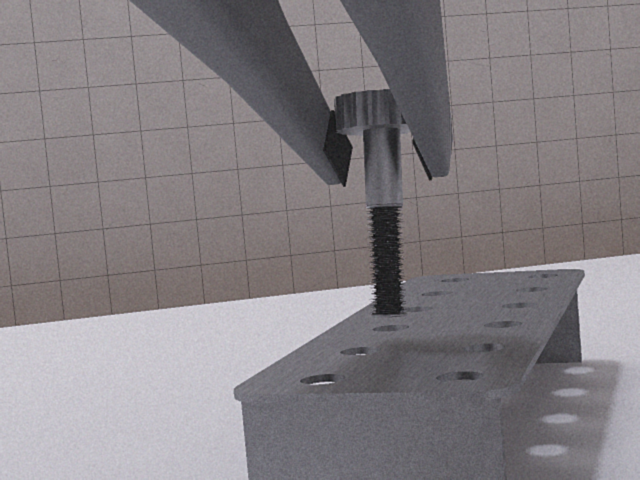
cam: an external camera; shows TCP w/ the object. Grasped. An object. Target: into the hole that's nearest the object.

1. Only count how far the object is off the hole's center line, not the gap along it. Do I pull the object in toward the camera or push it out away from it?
Pull it in toward the camera, 5.7 mm.

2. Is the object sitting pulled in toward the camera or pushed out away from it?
Pushed out away from the camera, 5.7 mm.

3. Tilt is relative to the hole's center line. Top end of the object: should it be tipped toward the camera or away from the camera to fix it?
toward

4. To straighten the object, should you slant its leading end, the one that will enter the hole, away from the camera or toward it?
away

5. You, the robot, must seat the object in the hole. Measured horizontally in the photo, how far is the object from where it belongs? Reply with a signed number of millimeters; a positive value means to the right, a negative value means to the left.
+8.0 mm

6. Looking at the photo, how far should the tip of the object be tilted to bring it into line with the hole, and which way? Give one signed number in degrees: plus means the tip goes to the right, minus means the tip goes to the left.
3°
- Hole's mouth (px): (360, 350)
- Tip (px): (388, 316)
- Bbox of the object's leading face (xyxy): [370, 315, 407, 317]
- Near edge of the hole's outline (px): (360, 354)
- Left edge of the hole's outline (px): (340, 352)
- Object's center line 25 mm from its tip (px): (385, 219)
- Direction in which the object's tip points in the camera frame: [0.04, 1.00, -0.03]

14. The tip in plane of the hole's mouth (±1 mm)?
No
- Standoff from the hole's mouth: 7.3 mm
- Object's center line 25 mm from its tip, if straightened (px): (380, 220)
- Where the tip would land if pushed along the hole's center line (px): (391, 344)
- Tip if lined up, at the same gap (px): (357, 322)
